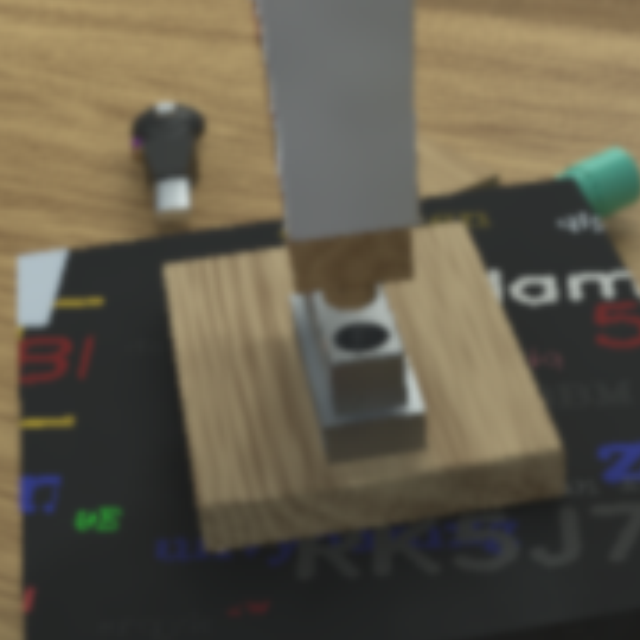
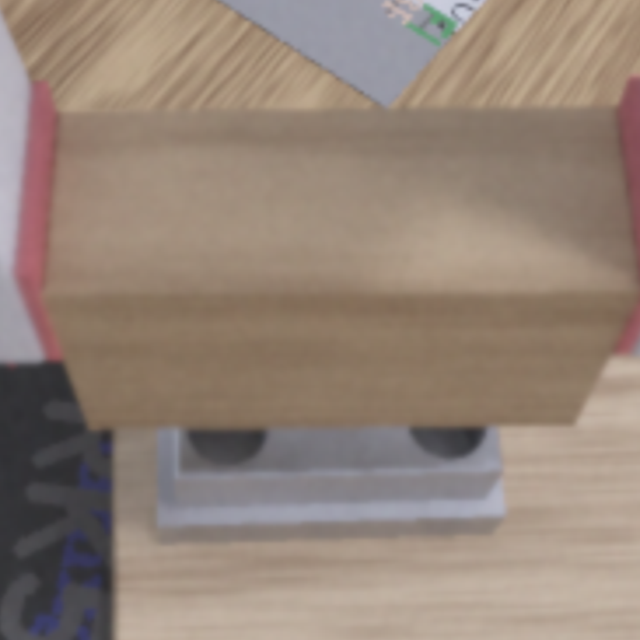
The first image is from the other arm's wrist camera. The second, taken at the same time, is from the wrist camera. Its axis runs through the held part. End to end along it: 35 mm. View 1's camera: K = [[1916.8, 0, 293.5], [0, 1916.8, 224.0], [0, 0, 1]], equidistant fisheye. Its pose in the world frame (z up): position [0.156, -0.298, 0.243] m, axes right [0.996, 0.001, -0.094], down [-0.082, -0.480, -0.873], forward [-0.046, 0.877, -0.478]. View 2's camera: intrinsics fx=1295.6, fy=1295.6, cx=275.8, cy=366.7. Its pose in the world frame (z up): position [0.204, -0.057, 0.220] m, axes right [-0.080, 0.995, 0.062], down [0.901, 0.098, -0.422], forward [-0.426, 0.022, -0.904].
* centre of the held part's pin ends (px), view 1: (342, 252)
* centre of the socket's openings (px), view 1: (348, 297)
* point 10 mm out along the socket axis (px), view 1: (343, 240)
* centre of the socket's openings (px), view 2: (338, 424)
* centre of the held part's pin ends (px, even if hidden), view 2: (327, 385)
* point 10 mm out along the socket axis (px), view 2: (348, 386)
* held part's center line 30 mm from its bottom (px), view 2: (336, 229)
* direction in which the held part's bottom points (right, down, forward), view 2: [0.01, 0.43, 0.90]
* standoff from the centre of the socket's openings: 9.0 mm
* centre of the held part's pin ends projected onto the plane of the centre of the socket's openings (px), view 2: (319, 420)
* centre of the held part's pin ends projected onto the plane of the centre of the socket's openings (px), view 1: (347, 304)
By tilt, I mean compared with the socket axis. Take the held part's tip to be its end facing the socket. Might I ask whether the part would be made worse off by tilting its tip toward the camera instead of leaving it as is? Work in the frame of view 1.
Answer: No
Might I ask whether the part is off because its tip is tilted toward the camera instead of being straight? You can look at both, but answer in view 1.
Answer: No
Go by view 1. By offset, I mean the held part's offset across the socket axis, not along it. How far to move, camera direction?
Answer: 2.1 mm away from the camera.
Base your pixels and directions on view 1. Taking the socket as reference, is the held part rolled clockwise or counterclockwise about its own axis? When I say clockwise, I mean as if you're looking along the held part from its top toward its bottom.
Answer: clockwise
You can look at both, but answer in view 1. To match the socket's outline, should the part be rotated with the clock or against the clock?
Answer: against
